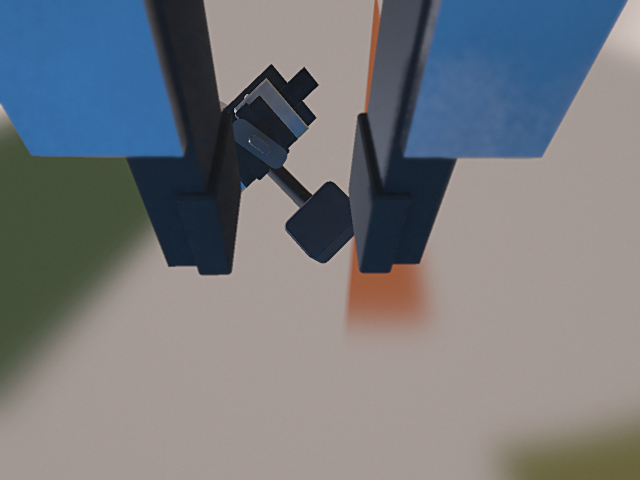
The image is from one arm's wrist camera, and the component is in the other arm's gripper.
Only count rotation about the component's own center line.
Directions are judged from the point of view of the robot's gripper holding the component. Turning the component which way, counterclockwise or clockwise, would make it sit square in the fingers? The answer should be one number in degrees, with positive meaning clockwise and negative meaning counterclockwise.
-11
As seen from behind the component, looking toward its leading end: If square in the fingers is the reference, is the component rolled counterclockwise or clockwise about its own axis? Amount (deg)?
clockwise, 11°
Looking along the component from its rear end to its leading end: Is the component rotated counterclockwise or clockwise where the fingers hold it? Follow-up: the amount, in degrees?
clockwise, 11°
